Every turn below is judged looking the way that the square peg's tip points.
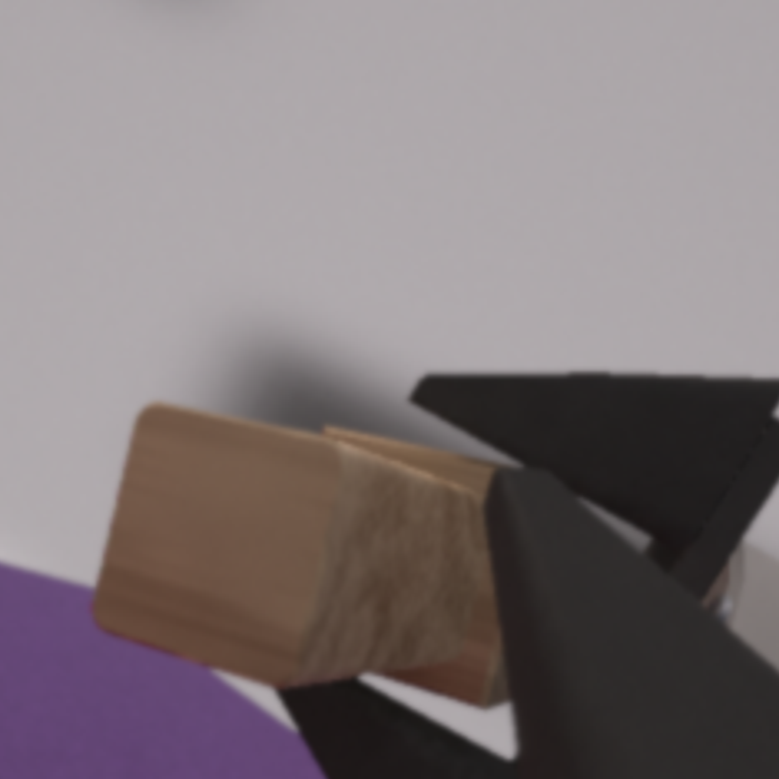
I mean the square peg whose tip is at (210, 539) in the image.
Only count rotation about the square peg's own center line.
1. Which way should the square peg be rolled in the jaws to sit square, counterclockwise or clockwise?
Counterclockwise
